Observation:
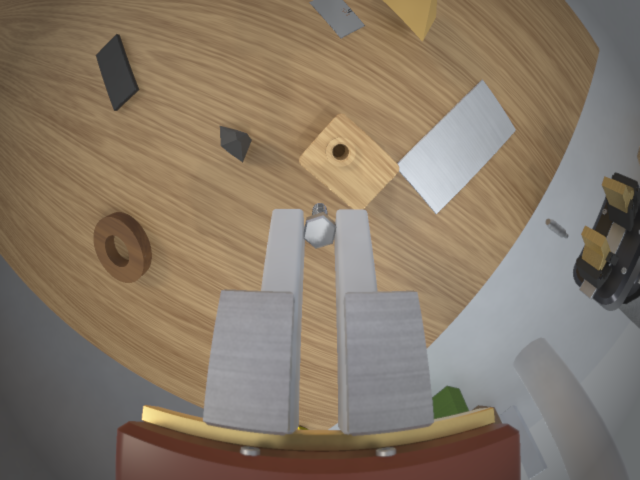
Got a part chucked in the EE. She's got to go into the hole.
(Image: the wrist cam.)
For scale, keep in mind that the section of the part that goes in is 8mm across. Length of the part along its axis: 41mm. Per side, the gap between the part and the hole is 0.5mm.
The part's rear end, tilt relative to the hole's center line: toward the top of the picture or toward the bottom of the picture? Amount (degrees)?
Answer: 3° up
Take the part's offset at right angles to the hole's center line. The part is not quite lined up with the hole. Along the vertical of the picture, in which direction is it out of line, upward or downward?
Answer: Downward
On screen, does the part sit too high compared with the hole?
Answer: No
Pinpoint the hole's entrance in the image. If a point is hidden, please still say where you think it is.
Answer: (340, 152)
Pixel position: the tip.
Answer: (319, 209)
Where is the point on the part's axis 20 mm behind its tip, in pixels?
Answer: (319, 219)
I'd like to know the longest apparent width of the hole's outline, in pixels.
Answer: 17
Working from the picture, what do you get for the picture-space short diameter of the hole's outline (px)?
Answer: 17
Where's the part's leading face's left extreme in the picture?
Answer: (312, 209)
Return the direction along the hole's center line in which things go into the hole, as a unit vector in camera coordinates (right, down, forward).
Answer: [0.00, -0.38, 0.92]
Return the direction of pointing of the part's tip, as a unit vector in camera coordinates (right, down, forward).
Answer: [0.00, -0.34, 0.94]
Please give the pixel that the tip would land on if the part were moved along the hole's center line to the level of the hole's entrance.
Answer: (319, 208)
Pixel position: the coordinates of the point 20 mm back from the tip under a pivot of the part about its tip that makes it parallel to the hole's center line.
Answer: (319, 221)
